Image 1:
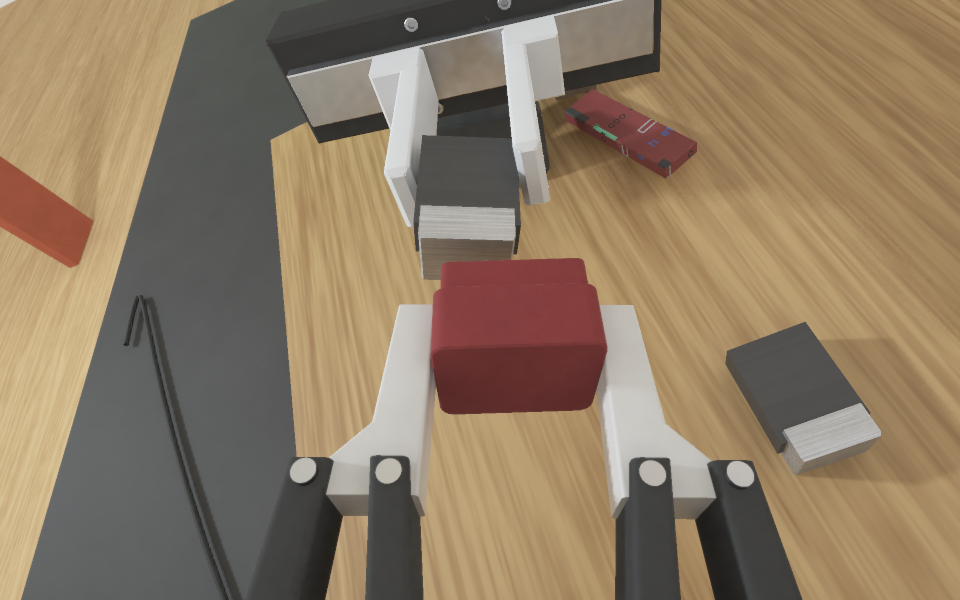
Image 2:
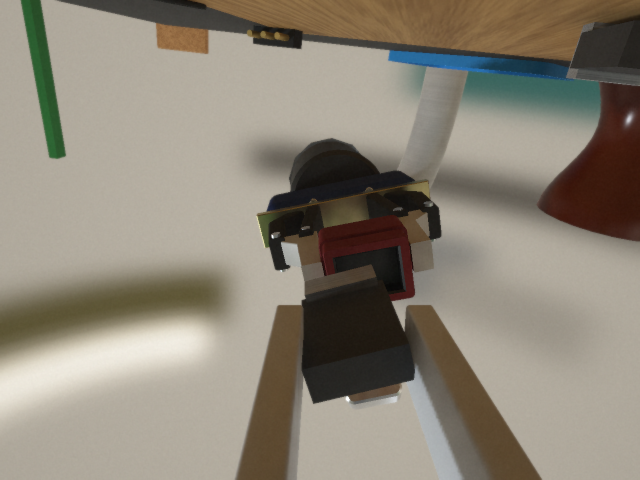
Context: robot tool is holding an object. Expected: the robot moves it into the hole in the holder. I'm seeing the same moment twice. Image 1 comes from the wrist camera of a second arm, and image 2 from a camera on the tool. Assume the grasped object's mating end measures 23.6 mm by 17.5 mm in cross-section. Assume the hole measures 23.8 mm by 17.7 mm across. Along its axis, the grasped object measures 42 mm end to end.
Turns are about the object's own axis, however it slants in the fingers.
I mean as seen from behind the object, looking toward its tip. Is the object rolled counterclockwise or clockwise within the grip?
Counterclockwise
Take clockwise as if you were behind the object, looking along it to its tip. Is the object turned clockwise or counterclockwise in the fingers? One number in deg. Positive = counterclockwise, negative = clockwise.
15
